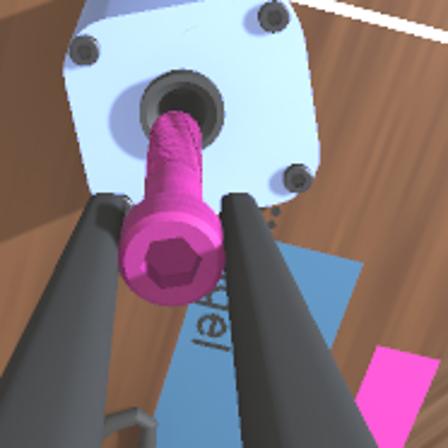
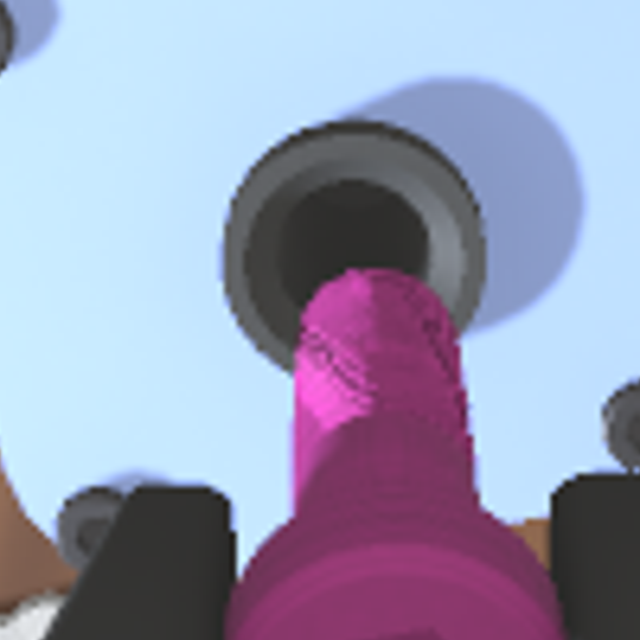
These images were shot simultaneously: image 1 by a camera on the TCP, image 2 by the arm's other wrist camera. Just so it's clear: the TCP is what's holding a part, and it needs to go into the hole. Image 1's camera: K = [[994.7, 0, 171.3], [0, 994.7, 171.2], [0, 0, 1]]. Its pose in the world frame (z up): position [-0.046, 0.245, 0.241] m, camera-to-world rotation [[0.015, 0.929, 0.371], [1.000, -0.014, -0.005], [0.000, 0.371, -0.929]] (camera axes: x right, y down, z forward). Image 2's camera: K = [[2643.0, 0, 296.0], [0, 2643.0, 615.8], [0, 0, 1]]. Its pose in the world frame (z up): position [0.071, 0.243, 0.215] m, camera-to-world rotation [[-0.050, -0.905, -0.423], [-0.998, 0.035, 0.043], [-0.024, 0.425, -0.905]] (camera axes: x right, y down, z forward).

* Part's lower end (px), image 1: (175, 134)
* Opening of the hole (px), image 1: (182, 115)
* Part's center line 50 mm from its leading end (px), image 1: (171, 257)
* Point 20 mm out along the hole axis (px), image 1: (183, 149)
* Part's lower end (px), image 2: (376, 344)
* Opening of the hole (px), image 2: (353, 264)
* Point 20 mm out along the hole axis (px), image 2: (352, 368)
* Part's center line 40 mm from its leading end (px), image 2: (391, 609)
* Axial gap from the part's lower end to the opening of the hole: 13.7 mm
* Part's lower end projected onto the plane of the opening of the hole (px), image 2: (376, 274)
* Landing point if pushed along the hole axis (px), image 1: (174, 111)
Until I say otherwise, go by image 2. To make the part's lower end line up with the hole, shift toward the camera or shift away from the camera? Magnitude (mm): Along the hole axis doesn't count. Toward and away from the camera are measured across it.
Toward, 0.7 mm
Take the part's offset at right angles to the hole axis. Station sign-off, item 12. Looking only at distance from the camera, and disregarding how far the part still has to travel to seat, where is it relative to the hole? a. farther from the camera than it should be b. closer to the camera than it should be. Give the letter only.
a
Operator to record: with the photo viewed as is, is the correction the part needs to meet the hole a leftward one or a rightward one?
Leftward
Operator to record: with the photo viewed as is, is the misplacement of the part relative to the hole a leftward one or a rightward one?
Rightward
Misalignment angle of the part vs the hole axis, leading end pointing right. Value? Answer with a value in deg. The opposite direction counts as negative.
-1
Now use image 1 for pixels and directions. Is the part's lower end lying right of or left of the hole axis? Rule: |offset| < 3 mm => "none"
none
